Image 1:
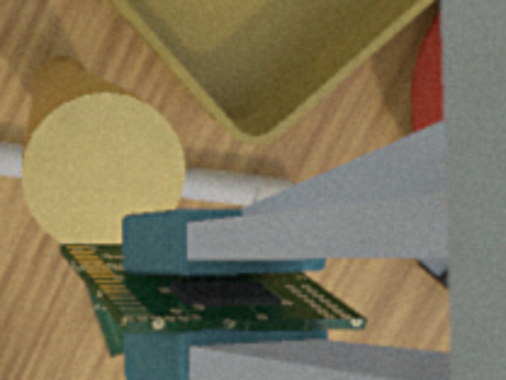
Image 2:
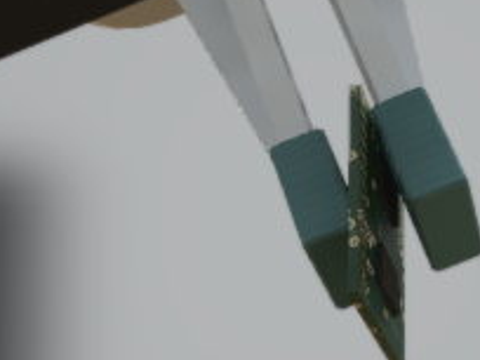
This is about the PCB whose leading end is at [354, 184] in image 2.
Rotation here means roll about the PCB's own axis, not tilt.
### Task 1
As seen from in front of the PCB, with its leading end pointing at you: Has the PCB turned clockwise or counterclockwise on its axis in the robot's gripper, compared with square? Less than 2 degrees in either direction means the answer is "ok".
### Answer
clockwise
